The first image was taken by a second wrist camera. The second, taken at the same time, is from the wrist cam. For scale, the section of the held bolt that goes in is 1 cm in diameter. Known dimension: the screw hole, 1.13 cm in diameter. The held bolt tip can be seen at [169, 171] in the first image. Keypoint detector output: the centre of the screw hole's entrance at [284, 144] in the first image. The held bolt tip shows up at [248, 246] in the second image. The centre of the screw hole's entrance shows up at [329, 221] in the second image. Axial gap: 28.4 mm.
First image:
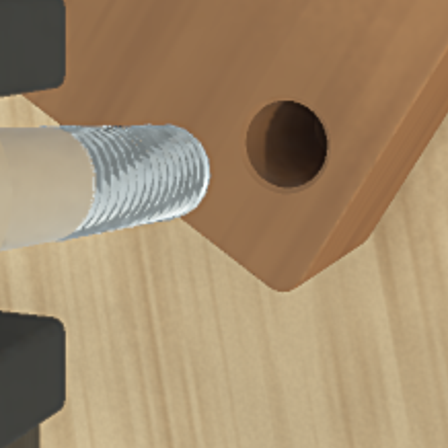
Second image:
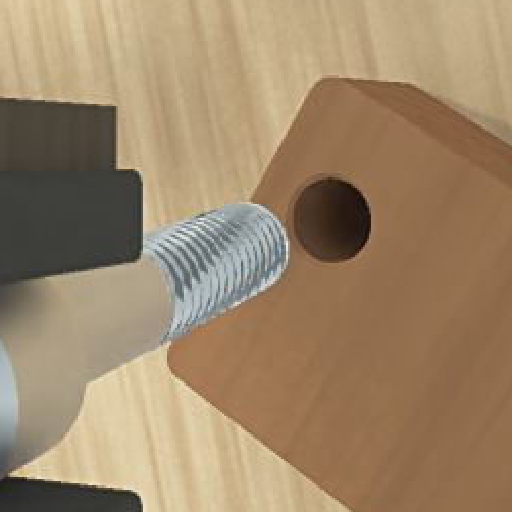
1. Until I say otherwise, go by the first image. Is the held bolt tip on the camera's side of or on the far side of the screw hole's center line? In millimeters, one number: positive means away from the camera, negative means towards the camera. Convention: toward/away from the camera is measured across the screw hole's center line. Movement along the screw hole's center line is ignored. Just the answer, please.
2.3
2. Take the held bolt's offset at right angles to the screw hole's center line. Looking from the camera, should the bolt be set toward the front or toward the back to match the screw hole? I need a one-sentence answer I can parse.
It should be set toward the front.
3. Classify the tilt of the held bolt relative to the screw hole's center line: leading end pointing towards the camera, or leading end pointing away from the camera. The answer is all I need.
away
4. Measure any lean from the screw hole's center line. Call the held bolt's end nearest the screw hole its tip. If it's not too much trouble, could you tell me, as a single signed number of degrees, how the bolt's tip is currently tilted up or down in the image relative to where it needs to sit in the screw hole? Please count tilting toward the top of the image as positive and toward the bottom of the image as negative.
-5°
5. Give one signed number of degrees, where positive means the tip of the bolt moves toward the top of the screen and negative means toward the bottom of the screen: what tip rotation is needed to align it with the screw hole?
5
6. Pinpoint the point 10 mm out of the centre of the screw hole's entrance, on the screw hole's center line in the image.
[255, 153]
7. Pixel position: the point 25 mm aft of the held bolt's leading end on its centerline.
[38, 184]
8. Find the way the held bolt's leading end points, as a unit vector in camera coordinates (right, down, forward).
[0.32, 0.12, 0.94]
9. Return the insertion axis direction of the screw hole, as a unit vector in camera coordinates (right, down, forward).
[0.33, 0.04, 0.94]
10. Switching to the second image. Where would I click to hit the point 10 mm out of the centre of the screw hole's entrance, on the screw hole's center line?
[298, 228]
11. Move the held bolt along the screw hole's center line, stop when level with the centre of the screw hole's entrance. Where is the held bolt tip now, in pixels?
[346, 221]
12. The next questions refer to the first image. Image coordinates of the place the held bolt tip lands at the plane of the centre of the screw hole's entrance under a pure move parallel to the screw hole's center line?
[267, 143]
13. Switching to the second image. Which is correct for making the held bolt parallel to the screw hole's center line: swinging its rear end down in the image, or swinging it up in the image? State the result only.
up
